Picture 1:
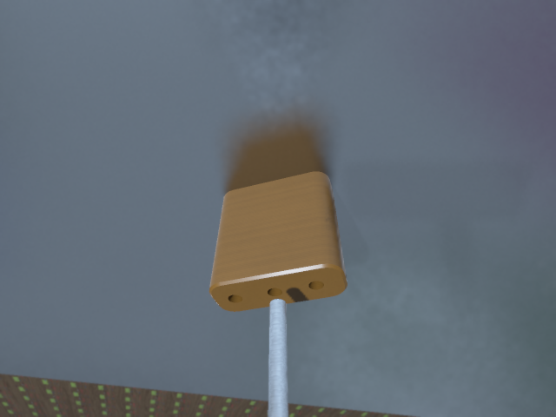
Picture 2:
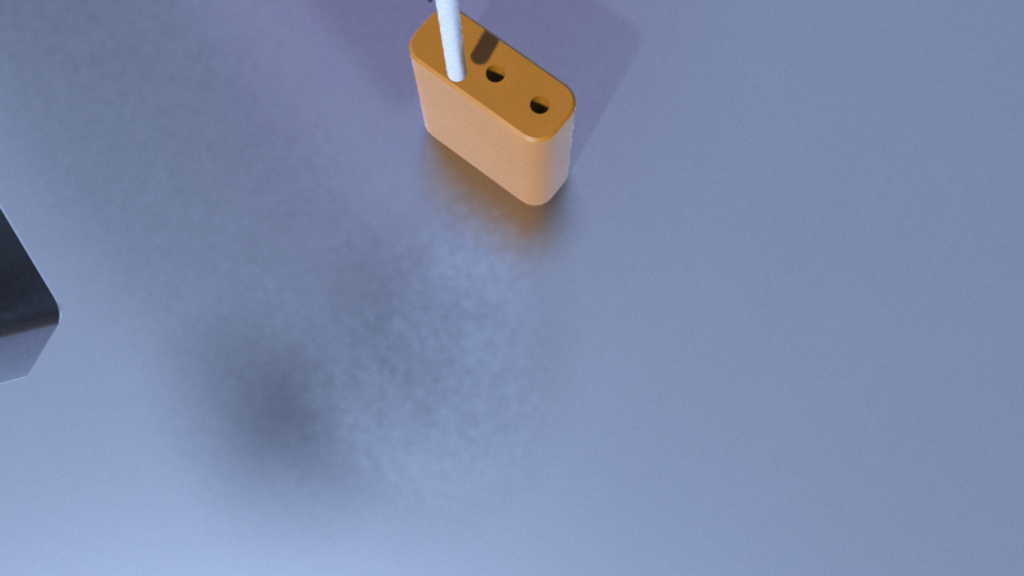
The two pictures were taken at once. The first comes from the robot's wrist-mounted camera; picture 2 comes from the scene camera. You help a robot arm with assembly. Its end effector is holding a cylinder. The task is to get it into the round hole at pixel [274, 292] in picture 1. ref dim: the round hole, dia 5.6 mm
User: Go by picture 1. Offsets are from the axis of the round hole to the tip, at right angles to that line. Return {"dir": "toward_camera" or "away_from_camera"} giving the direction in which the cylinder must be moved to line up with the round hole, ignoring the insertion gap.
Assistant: {"dir": "away_from_camera"}
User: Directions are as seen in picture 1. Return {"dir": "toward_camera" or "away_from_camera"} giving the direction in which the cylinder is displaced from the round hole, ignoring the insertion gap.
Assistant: {"dir": "toward_camera"}
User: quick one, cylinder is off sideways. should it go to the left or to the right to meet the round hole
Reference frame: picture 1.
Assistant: to the left
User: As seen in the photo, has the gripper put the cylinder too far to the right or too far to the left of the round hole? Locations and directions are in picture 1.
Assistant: It has put it too far to the right.
